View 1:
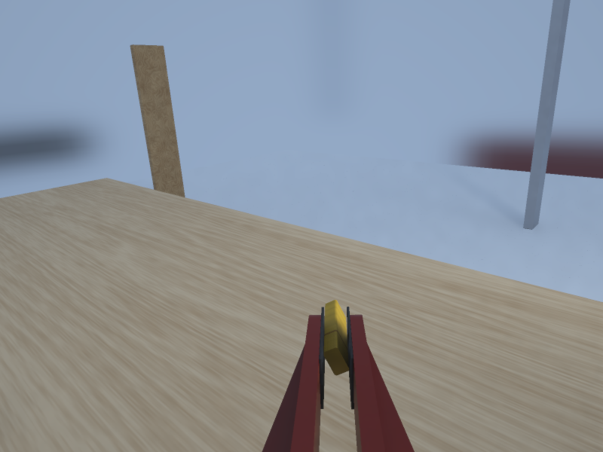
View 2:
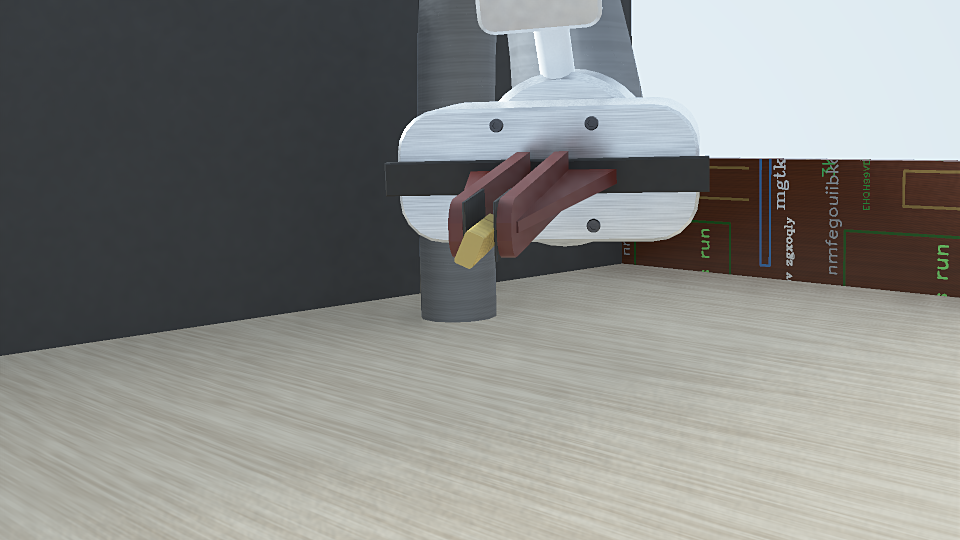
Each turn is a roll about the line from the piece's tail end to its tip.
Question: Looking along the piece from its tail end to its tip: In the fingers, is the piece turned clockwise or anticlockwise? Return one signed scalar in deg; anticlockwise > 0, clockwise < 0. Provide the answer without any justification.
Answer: 24.7
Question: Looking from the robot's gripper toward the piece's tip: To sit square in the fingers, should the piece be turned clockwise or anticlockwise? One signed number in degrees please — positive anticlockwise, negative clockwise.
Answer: -24.7
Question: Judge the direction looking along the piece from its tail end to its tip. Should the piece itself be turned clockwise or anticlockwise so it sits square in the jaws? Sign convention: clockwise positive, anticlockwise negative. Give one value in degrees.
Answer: 24.7
